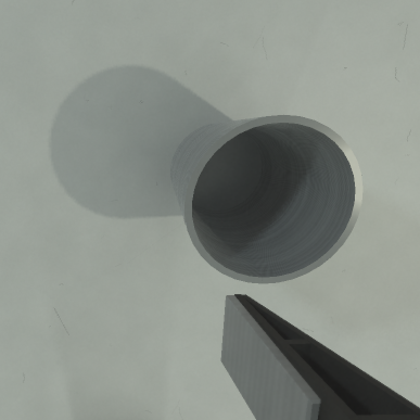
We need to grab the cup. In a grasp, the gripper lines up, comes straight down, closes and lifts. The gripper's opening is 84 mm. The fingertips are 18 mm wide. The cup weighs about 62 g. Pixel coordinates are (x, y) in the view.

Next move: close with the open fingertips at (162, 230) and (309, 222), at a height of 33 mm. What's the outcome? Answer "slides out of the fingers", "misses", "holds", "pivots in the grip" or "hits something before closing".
holds
